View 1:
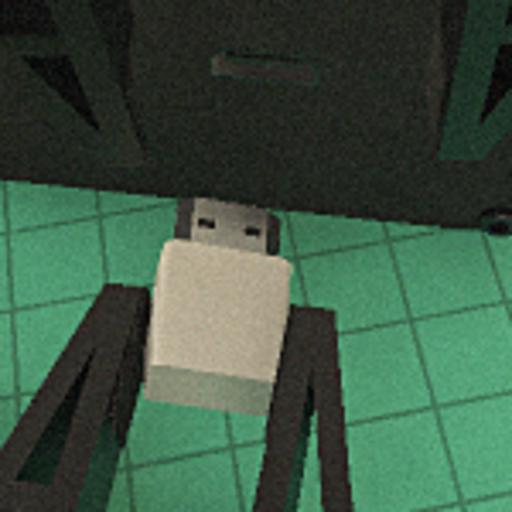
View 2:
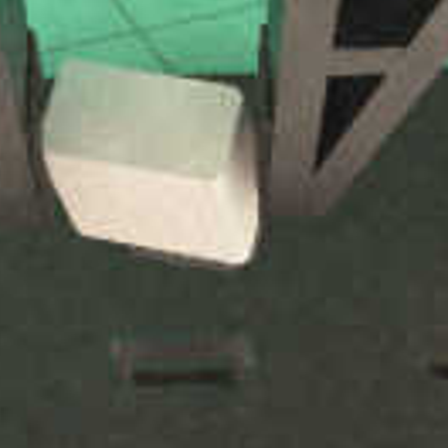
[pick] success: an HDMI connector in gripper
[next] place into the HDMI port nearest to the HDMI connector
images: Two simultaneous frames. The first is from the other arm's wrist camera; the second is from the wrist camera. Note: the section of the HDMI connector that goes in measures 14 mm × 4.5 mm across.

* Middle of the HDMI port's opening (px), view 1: (263, 66)
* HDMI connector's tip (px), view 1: (229, 212)
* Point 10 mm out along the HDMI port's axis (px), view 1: (249, 120)
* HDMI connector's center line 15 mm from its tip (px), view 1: (219, 305)
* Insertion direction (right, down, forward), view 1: [0.16, -0.77, 0.61]
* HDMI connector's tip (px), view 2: (185, 242)
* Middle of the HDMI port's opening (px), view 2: (183, 361)
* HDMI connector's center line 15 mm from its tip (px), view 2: (162, 179)
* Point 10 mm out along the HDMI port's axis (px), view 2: (181, 327)
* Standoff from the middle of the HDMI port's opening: 22.9 mm
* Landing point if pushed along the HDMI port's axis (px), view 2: (188, 329)
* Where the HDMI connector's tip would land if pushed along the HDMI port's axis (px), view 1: (261, 83)

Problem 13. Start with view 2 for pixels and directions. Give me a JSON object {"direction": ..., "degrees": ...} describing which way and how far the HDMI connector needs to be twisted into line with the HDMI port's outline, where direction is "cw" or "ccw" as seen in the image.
{"direction": "ccw", "degrees": 15.5}

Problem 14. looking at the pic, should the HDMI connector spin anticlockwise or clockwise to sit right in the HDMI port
anticlockwise

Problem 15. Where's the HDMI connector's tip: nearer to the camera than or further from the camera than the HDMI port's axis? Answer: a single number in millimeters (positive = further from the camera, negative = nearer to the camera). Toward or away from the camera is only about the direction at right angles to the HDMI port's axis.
+3.7

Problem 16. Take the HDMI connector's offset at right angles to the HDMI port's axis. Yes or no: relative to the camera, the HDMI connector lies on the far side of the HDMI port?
Yes

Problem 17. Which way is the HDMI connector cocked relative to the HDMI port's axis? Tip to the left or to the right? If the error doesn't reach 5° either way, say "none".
Right

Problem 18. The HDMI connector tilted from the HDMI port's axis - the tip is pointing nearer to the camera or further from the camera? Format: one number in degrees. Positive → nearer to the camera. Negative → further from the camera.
-2.6

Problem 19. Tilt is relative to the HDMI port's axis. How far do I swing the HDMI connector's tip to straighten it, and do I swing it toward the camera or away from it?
2.6°, toward the camera

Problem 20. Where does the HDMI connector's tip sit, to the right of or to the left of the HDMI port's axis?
Right

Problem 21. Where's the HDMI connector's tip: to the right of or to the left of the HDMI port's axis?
Right
